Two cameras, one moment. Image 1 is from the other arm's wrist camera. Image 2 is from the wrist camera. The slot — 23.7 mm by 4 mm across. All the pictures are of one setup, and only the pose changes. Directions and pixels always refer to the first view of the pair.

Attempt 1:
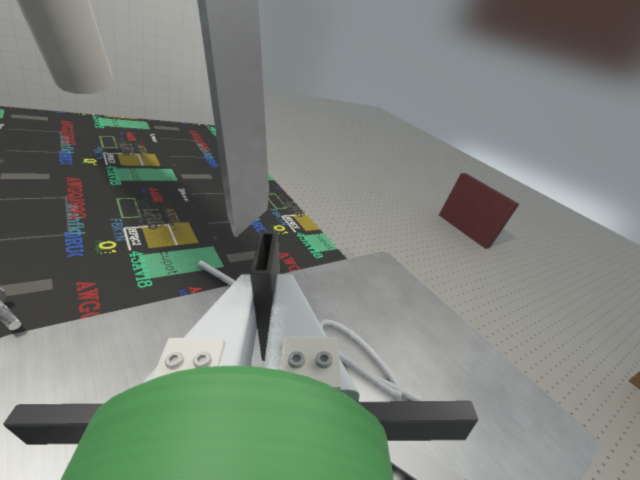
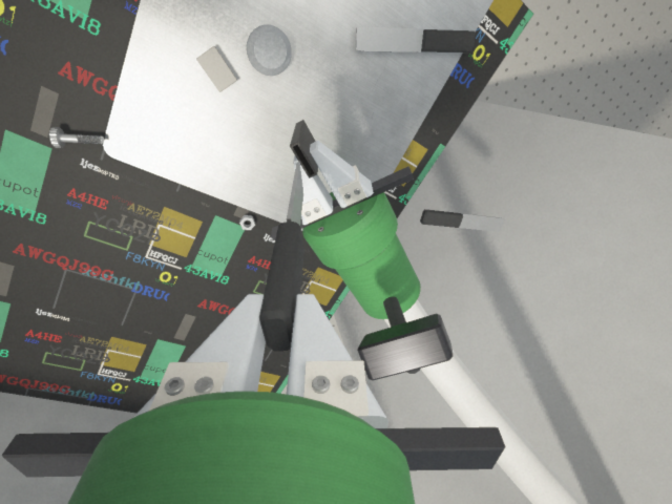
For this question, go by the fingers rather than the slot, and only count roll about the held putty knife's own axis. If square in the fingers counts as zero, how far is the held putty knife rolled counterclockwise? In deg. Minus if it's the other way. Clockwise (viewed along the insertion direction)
4
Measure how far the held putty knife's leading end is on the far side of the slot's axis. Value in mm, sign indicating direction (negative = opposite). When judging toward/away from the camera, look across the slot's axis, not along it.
-3
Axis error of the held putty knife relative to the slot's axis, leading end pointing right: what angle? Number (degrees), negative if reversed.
-1
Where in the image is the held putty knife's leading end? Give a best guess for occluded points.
(251, 221)
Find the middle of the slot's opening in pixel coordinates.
(264, 250)
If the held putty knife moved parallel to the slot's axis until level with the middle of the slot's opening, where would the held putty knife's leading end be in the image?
(255, 255)

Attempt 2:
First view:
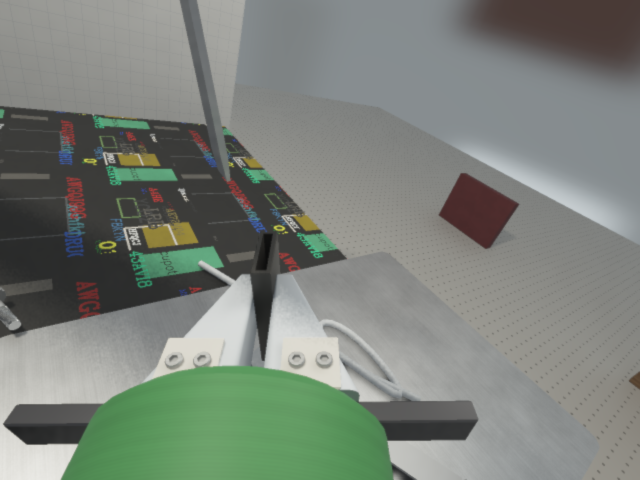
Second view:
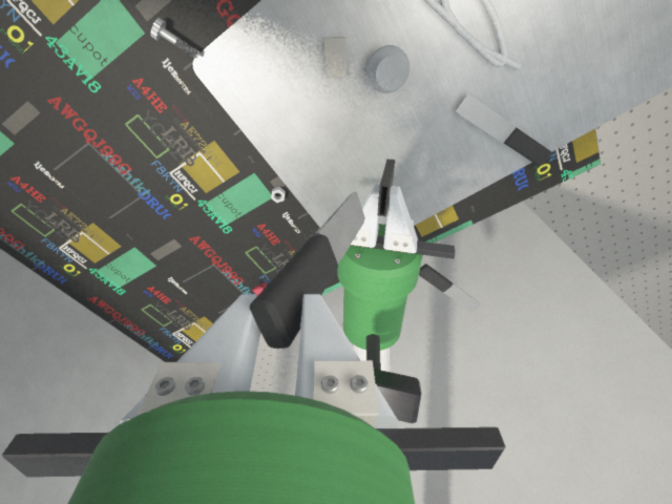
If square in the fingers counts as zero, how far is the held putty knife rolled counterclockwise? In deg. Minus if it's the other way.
21
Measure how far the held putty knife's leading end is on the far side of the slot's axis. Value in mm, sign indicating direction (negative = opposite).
12
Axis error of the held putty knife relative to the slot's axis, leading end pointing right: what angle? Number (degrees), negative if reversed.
3
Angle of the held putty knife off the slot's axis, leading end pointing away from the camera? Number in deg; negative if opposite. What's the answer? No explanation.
-10
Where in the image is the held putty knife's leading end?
(223, 175)
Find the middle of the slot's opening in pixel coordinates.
(264, 250)
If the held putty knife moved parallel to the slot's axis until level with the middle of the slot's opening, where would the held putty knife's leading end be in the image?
(233, 236)

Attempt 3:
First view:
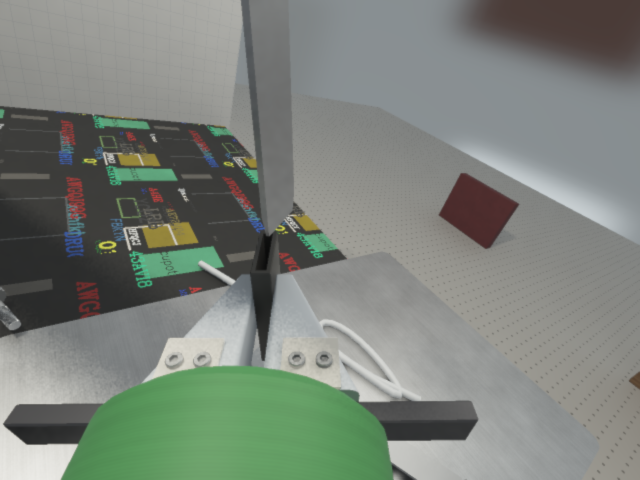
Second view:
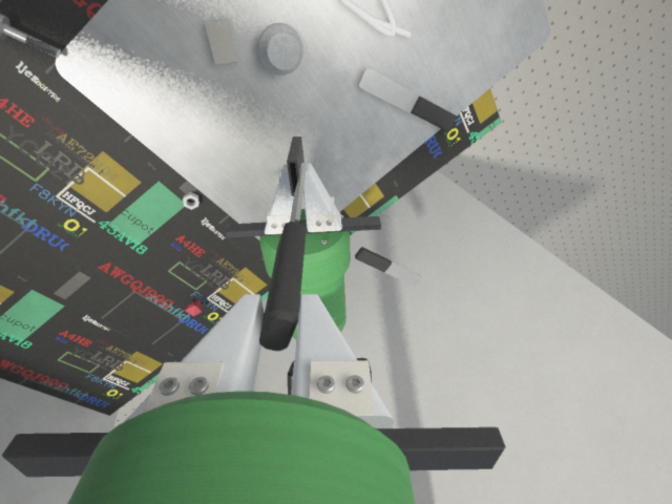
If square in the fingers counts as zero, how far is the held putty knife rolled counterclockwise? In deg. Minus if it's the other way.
-18
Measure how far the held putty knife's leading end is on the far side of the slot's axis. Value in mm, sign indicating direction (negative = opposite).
5
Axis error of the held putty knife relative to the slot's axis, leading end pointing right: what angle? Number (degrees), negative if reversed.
0
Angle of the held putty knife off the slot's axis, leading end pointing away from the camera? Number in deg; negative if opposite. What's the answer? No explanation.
0
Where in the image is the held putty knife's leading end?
(280, 222)
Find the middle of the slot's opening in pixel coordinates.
(264, 250)
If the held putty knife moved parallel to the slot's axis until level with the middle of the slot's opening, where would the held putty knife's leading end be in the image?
(281, 241)

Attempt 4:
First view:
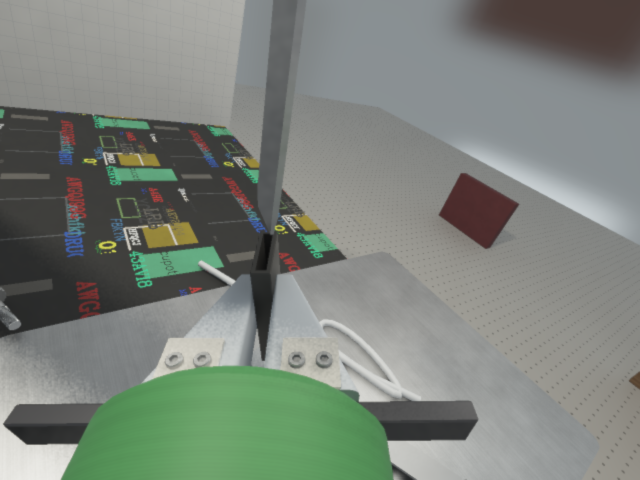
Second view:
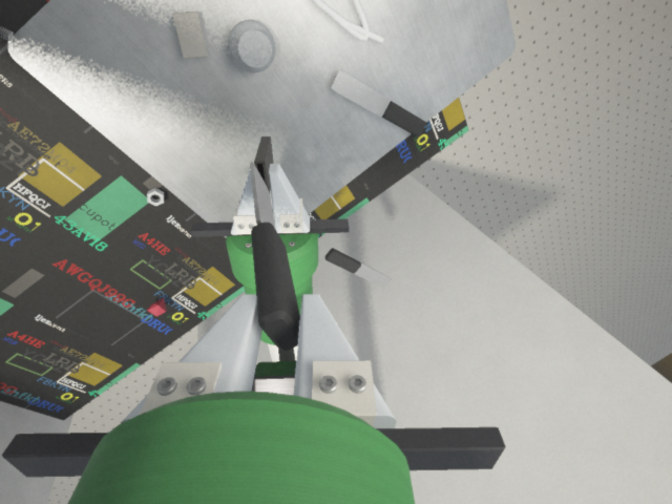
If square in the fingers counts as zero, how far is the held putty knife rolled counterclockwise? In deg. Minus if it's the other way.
21
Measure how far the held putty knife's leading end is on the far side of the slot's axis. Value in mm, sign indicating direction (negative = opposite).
8
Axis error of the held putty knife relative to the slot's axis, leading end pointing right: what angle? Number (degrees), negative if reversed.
-9
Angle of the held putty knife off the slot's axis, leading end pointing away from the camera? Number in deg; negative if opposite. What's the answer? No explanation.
2
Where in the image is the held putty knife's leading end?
(265, 219)
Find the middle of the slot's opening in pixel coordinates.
(264, 250)
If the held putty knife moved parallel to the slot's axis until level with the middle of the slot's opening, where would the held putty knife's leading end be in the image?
(266, 238)
